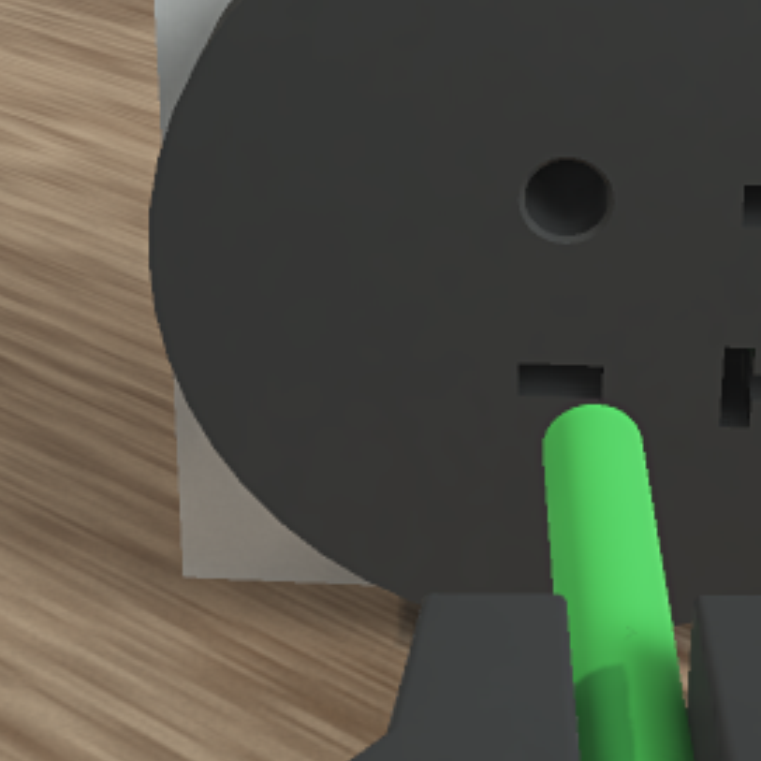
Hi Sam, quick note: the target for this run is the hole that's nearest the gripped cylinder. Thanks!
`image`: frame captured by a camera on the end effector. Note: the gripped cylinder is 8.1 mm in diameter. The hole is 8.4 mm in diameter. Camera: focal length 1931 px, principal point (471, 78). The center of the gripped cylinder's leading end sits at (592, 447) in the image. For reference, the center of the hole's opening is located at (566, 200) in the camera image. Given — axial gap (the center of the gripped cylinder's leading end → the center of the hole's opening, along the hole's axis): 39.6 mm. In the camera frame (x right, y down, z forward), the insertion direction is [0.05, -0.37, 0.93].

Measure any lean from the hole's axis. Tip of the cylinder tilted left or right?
Left
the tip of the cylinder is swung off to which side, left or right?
left
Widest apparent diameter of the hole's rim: 84 px
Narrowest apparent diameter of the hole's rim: 76 px
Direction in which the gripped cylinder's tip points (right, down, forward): [-0.01, -0.37, 0.93]
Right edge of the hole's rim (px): (608, 201)
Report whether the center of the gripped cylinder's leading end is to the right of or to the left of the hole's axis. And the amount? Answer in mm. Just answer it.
Right, 2.4 mm
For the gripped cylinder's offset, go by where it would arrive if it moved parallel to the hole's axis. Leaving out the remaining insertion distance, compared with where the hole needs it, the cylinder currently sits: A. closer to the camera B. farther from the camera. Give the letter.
B
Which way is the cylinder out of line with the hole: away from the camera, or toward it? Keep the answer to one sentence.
It is out of line away from the camera.
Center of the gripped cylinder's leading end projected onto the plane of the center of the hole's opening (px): (589, 232)
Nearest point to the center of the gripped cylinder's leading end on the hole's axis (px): (563, 410)
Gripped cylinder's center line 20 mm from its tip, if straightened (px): (594, 599)
